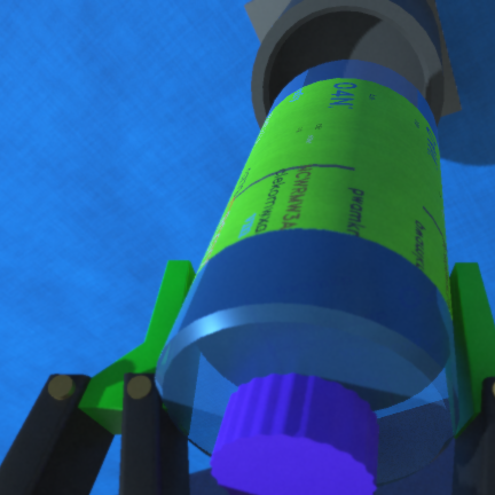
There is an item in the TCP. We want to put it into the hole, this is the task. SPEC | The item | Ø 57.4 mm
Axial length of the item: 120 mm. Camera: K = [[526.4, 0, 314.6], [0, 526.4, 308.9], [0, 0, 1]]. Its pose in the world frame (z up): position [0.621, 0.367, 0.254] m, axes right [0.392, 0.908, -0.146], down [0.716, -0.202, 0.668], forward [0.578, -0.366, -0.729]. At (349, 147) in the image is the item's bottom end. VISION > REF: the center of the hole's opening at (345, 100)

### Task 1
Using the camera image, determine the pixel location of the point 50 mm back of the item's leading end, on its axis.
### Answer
(334, 236)
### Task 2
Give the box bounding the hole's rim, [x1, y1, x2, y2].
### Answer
[268, 12, 425, 172]
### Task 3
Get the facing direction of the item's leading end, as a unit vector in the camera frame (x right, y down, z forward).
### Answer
[0.13, -0.69, 0.71]
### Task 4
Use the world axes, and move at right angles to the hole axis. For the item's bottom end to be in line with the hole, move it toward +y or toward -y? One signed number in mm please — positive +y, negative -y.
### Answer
-4.4
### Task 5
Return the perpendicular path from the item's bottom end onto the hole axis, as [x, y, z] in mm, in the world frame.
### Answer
[-3.5, -4.4, 0.0]
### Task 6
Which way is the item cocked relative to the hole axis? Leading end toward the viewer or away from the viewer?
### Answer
toward
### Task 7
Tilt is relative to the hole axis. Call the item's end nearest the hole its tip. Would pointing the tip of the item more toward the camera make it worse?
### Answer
Yes
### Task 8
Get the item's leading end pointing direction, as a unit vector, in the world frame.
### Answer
[-0.04, 0.00, -1.00]
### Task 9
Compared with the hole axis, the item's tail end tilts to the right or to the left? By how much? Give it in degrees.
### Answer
right, 1°
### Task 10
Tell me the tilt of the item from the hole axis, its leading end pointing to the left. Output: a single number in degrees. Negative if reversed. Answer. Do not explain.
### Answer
1
